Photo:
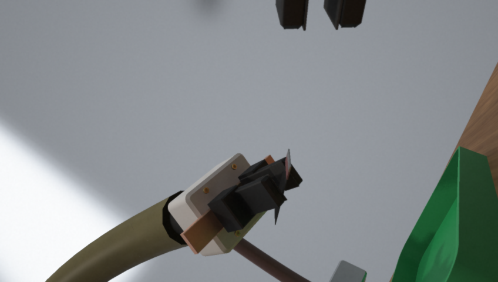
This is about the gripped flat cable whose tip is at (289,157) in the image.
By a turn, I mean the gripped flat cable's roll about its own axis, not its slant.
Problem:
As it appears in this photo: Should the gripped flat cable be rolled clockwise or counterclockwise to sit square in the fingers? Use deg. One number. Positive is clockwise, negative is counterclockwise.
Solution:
33
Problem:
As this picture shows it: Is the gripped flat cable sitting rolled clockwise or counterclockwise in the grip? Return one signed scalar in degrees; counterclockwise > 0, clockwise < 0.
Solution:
33
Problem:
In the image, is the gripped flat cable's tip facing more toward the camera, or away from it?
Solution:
toward
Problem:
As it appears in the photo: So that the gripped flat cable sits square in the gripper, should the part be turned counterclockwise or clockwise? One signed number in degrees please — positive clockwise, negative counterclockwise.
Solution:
33
